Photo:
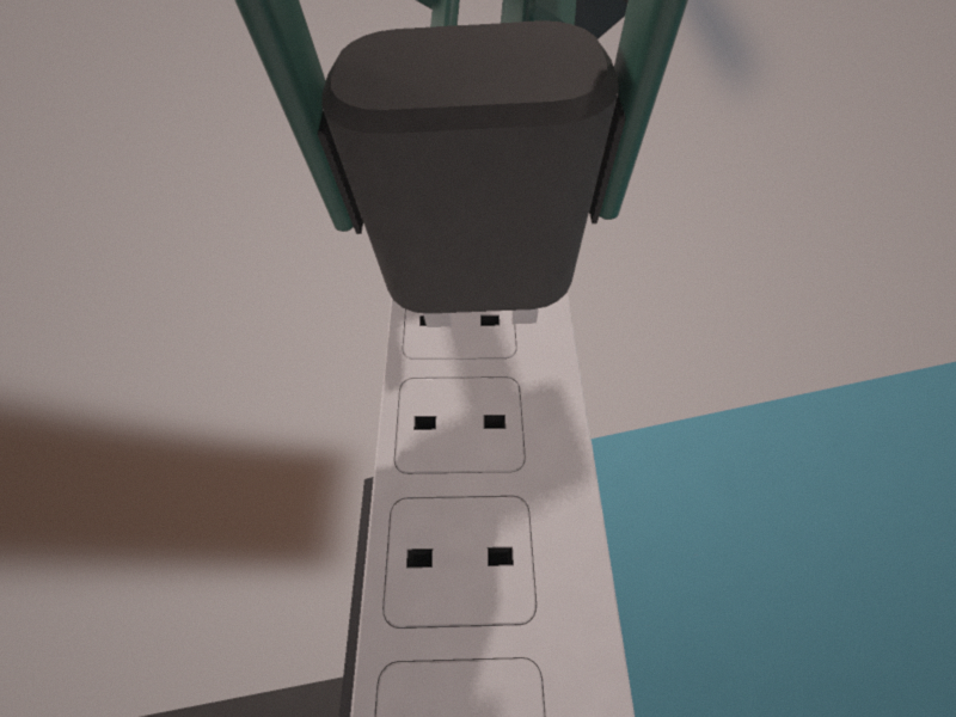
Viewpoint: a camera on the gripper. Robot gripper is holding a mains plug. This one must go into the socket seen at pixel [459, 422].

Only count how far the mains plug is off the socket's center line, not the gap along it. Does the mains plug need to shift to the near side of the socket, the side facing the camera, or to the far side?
near
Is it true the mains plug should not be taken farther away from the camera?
Yes
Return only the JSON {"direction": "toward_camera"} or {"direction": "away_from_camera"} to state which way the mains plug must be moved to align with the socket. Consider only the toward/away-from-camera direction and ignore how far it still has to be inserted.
{"direction": "toward_camera"}
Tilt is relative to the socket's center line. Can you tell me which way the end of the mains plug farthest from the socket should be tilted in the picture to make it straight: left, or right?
Right
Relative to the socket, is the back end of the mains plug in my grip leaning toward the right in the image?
No
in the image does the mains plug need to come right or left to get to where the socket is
left
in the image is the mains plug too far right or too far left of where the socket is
too far right
